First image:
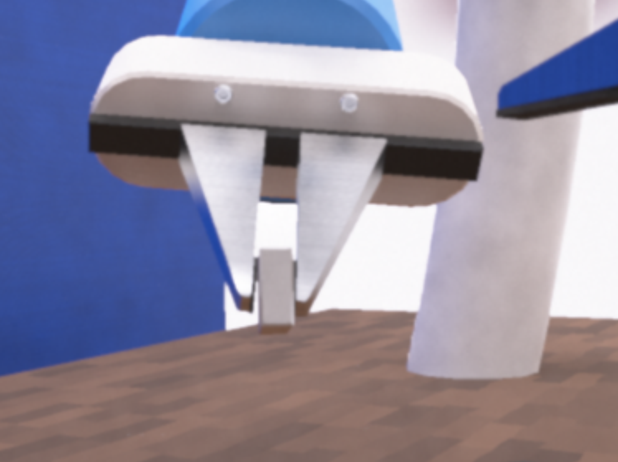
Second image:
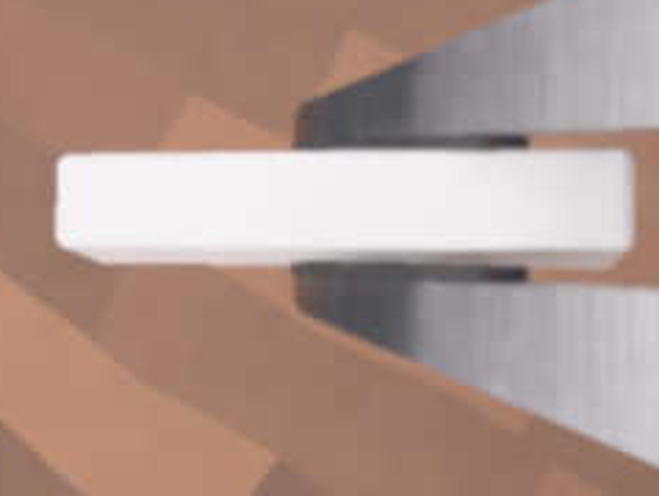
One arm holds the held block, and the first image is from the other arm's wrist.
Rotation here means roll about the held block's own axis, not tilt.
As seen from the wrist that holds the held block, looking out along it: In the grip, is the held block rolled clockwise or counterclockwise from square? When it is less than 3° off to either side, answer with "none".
clockwise
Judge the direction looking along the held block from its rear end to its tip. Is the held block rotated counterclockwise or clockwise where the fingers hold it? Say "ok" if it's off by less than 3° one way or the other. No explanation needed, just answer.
clockwise
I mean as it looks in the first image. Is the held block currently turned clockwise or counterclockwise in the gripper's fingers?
counterclockwise
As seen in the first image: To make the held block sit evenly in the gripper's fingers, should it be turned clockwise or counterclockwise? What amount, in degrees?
clockwise, 6°
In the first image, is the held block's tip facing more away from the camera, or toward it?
toward
